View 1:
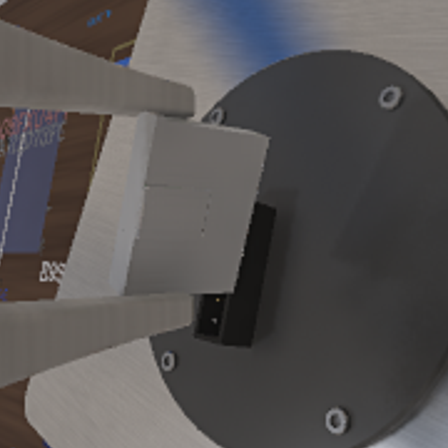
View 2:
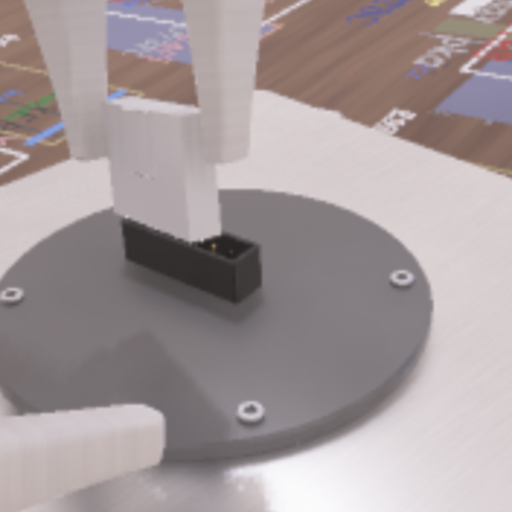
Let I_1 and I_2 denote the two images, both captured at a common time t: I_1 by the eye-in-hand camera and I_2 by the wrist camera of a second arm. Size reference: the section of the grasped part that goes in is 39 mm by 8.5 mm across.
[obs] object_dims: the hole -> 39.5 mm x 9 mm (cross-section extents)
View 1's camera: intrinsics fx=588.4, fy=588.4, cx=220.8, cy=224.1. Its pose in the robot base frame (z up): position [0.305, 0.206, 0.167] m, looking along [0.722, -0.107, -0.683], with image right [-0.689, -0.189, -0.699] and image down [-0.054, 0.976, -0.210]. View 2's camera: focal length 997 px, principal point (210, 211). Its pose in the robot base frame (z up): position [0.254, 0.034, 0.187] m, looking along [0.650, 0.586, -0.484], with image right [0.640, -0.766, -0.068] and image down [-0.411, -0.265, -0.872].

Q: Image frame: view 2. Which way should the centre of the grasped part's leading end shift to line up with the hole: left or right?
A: right
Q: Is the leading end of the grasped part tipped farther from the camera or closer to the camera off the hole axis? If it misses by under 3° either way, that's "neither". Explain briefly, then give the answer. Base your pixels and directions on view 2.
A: If it were straight, the grasped part would be seen about 61° from end-on
It's seen about 75° from end-on
Its rear end leans 75 - 61 = 14° farther from the camera, so its leading end points closer to the camera
Answer: closer
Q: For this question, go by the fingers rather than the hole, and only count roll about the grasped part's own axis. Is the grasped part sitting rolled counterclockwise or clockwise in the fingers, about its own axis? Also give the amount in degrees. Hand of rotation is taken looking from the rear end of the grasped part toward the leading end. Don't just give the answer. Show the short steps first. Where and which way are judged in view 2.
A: Across its leading end, its midline runs from (149, 227) to (179, 220)
Square in the fingers, that would run from (152, 228) to (176, 219)
So it's rolled about 17° clockwise
Answer: clockwise, 17°
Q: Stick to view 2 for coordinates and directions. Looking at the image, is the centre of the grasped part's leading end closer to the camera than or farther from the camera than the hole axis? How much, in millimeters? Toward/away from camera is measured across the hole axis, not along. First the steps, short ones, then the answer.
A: View 2: leading end at (164, 223), hole at (188, 232)
View 1: leading end at (242, 212), hole at (220, 268)
Let g be the gap along the axis, d the offset away from view 2's camera, and s the offset to the right in view 2
s ≈ -5.9 mm
In view 2 it looks 2.7 mm out along the axis: 0.87 g + 0.5 d + 0.01 s = 2.7
In view 1 it looks -14.5 mm across the axis (down is positive): 0.73 d - 0.68 s = -14.5
Solving: g = 17.7 mm, d = -25.4 mm
Answer: closer, 25.4 mm
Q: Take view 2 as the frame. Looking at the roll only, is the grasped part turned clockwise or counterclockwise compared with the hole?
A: clockwise
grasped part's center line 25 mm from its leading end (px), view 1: (150, 205)
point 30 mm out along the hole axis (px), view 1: (137, 249)
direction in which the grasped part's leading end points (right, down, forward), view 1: [0.83, 0.05, 0.55]
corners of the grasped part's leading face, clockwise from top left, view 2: (114, 213), (142, 207), (221, 235), (190, 243)
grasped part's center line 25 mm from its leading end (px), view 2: (155, 124)
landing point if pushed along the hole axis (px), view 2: (171, 283)
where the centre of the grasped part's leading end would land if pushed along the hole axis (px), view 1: (287, 227)
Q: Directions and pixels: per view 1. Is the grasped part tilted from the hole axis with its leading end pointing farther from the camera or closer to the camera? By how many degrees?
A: closer, 9°
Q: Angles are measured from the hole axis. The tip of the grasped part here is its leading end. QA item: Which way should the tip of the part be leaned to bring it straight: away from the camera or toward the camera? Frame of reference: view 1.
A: The tip should be leaned 9° away from the camera.
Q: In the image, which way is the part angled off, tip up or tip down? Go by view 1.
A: Tip up
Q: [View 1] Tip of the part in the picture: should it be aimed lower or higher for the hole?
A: lower
